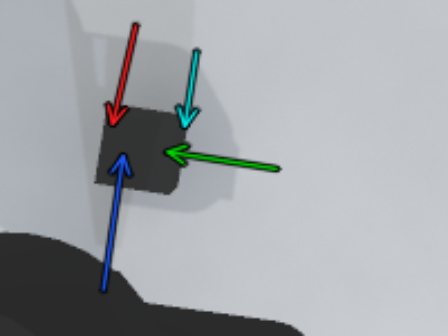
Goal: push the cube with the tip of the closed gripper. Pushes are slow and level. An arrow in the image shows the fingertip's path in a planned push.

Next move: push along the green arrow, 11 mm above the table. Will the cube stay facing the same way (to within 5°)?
Yes.
